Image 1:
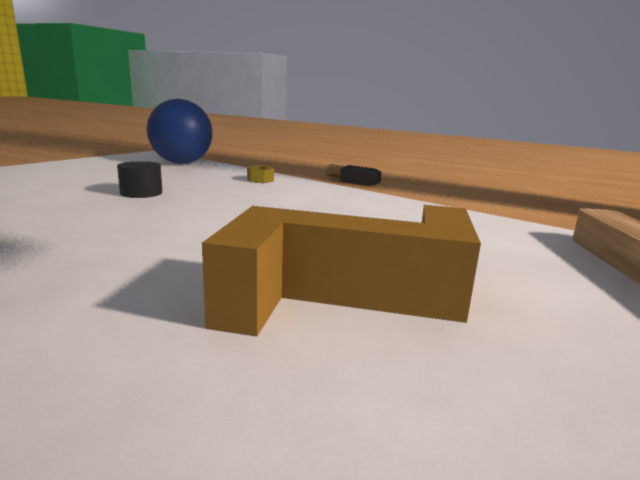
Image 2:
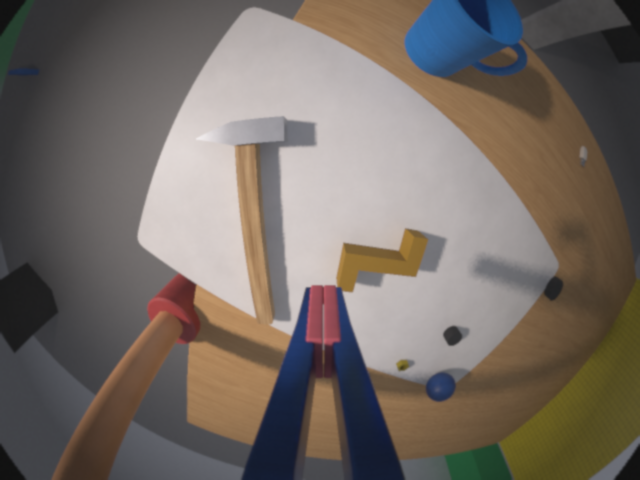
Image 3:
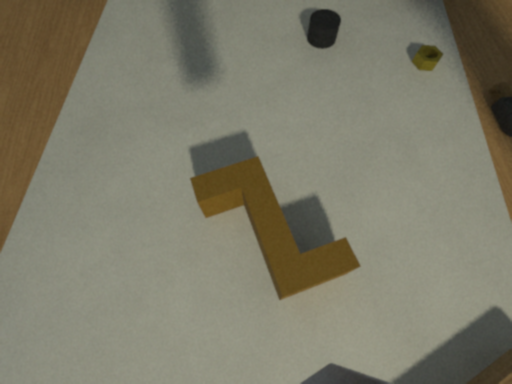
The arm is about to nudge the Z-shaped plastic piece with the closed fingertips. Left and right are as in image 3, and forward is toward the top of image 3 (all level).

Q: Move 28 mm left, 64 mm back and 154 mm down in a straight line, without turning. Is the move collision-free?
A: No.
